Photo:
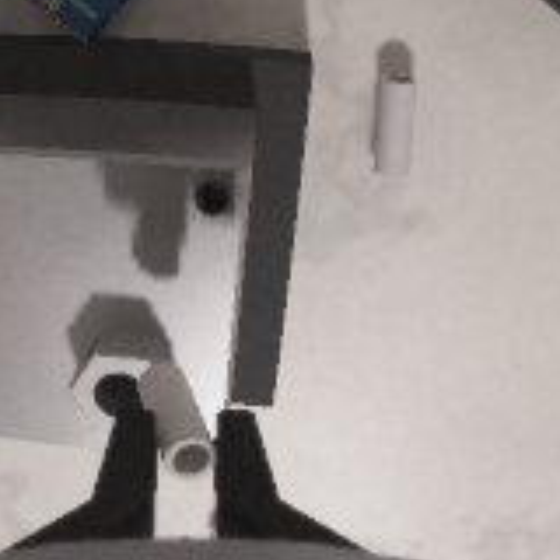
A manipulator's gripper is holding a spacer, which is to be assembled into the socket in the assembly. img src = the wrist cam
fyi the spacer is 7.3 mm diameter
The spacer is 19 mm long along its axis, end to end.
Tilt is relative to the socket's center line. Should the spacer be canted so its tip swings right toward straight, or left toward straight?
Right
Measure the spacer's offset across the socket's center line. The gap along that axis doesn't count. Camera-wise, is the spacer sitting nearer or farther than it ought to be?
nearer
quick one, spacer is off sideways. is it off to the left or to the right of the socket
to the right
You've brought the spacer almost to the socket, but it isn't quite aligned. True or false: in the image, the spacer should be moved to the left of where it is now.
True
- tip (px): (162, 383)
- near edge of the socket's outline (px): (126, 373)
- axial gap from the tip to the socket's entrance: 6.4 mm
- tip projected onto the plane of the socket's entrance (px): (167, 360)
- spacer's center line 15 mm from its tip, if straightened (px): (148, 443)
